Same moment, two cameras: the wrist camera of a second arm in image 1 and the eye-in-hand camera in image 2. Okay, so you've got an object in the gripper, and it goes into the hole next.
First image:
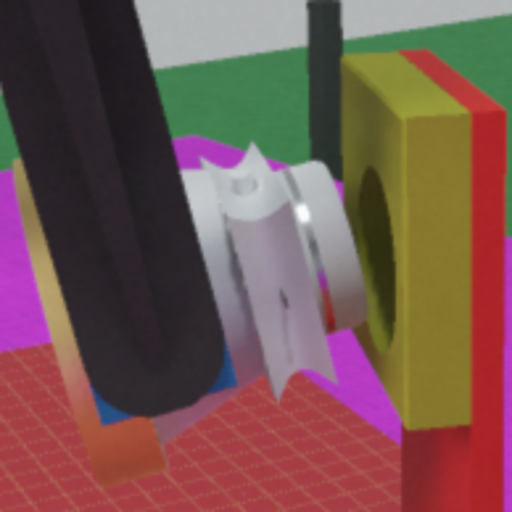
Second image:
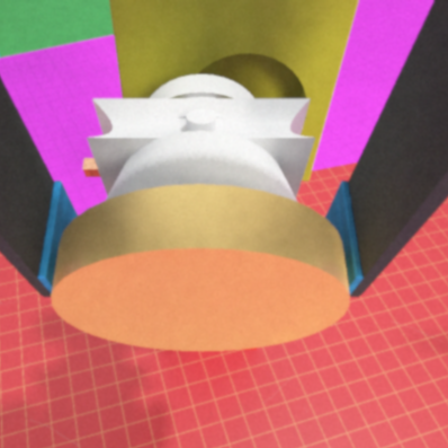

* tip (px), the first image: x=343, y=240

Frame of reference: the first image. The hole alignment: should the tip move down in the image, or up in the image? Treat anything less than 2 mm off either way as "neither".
down

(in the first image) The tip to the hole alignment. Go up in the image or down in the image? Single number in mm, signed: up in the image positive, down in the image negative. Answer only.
-4
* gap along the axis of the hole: 4 mm
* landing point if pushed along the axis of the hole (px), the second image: x=202, y=112
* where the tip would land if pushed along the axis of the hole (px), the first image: x=363, y=239
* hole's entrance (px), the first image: x=376, y=260
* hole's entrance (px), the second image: x=243, y=115
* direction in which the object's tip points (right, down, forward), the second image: [0.00, -0.91, 0.42]
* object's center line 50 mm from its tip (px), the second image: x=201, y=310
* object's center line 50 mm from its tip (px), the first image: x=64, y=322

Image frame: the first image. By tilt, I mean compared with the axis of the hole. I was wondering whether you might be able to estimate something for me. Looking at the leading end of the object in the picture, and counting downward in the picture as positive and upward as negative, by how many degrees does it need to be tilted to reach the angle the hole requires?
+12°

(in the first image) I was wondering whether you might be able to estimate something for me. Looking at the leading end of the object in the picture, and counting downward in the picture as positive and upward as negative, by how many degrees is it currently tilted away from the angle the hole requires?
-12°
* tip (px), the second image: x=202, y=120
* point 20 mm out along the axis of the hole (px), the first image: x=259, y=269

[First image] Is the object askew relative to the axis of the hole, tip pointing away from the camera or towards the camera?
towards
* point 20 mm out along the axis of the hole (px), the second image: x=247, y=167

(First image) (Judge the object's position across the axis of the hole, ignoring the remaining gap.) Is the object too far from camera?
Yes

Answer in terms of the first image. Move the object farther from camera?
No

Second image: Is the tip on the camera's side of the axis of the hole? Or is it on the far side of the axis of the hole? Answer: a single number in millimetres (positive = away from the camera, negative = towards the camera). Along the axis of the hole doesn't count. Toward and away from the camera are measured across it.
-1

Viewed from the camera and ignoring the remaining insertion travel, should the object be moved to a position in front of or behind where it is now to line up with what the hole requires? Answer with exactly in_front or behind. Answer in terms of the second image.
behind
